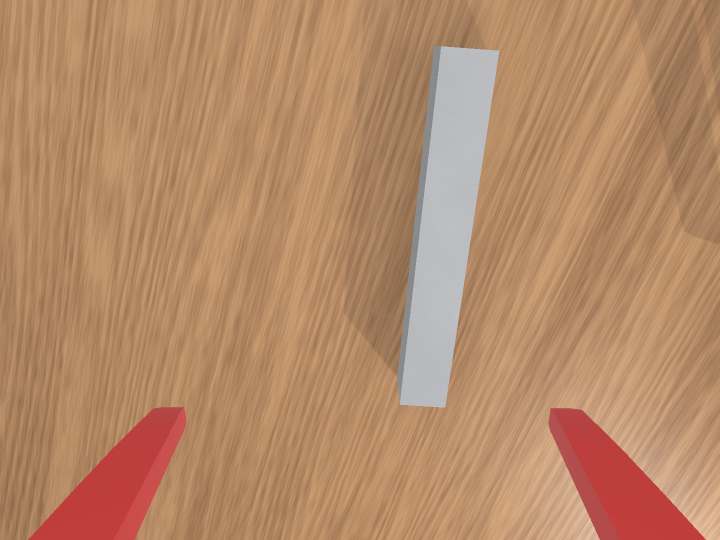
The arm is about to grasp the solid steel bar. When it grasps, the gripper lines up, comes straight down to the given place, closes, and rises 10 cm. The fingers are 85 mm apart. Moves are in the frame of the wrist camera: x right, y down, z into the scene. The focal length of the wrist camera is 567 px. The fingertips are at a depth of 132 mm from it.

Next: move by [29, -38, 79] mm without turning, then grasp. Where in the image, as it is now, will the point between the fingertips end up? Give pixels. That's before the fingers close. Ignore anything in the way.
[441, 258]

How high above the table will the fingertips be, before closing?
7 mm

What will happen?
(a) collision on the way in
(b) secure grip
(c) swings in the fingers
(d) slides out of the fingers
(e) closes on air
b

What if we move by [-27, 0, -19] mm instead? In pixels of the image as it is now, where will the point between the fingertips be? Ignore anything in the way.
[234, 440]

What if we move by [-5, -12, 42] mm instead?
[349, 341]
